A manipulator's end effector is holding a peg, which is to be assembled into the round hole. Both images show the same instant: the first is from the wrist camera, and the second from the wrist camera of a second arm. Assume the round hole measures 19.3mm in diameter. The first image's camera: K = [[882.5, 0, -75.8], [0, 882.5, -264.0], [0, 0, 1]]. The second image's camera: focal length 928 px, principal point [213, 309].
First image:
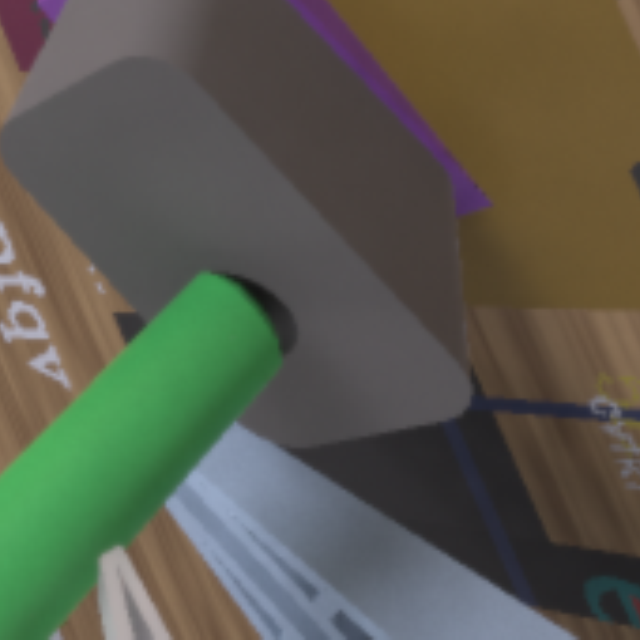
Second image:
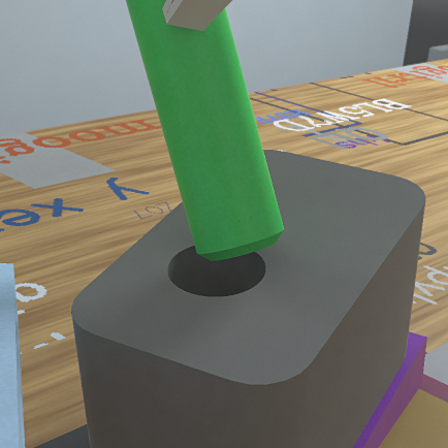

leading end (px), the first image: [243, 313]
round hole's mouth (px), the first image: [240, 316]
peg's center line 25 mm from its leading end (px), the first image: [147, 418]
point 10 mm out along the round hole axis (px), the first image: [232, 367]
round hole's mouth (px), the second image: [216, 268]
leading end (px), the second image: [243, 250]
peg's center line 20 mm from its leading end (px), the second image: [215, 150]
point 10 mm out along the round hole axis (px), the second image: [215, 224]
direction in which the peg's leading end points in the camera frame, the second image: [0.27, 0.95, 0.17]
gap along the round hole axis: 3.5 mm
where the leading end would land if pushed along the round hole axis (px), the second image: [243, 265]
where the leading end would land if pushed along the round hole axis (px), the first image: [246, 296]
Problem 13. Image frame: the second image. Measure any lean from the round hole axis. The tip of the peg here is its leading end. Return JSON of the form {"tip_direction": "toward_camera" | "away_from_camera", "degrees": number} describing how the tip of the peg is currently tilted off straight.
{"tip_direction": "toward_camera", "degrees": 26}
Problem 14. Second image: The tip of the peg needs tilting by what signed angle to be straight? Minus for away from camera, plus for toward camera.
-26°
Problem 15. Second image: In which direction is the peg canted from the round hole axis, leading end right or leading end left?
right
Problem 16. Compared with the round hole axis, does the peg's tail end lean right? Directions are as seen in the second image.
no
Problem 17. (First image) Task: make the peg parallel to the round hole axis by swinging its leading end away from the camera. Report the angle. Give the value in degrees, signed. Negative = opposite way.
9
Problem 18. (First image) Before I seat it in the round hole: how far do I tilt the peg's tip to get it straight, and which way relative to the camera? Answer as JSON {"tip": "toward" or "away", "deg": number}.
{"tip": "away", "deg": 9}
